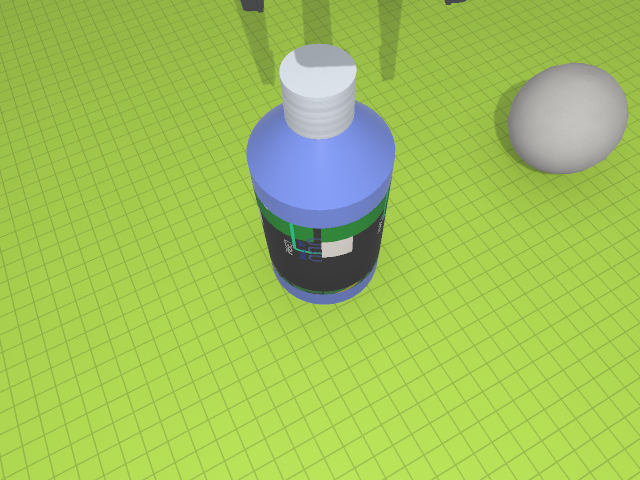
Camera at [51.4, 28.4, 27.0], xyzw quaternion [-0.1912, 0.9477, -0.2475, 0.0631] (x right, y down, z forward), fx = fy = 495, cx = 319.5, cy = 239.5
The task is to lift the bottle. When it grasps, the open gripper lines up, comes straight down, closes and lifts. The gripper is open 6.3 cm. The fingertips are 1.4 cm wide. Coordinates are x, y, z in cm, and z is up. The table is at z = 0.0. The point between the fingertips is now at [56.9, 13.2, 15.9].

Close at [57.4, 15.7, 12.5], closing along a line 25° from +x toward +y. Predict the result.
It's held firmly, and lifts cleanly.
